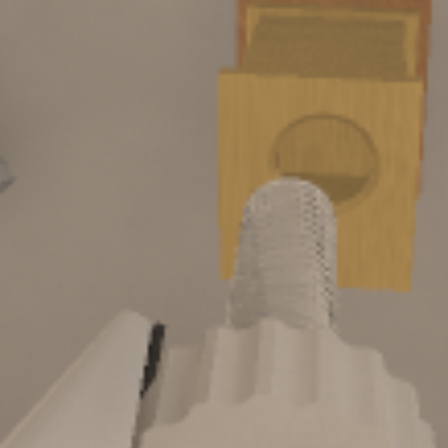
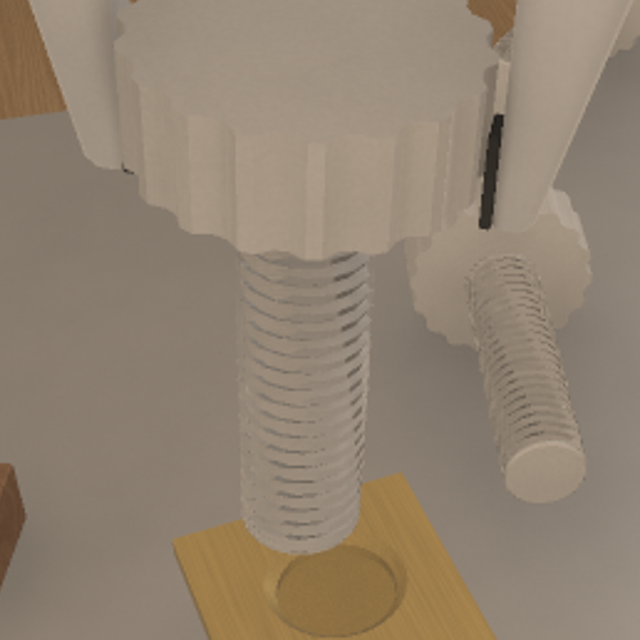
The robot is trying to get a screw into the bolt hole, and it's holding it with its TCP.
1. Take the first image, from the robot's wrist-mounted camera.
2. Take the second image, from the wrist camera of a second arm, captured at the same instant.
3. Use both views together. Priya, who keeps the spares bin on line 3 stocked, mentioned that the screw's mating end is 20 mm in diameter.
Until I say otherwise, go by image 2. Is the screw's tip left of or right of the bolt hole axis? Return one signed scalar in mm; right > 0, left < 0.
-5
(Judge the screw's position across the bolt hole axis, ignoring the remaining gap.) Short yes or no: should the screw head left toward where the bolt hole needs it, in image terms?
No
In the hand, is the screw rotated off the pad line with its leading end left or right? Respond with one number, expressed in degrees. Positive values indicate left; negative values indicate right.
0.6
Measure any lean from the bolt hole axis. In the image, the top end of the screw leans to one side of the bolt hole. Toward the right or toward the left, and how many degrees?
Toward the right, 3.7°
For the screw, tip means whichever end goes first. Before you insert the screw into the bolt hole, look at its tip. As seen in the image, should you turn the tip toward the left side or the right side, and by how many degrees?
The right side, 3.7 degrees
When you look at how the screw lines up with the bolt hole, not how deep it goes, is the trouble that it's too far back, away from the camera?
No
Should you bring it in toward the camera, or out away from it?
Out away from it
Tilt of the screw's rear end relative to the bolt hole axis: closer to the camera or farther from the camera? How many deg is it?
0.9° closer
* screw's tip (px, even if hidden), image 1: (288, 218)
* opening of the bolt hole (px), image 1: (324, 165)
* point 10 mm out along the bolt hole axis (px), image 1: (321, 185)
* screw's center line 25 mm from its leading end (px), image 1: (284, 284)
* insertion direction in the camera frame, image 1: [0.09, -0.32, 0.94]
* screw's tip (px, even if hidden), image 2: (301, 512)
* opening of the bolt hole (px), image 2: (336, 581)
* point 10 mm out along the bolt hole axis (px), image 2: (334, 543)
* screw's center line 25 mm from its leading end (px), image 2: (303, 402)
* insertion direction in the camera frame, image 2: [-0.04, 0.73, 0.68]
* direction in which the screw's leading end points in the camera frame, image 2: [-0.11, 0.72, 0.68]
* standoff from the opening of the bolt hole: 22 mm
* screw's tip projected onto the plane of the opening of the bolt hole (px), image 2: (307, 599)
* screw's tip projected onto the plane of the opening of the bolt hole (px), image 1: (297, 172)
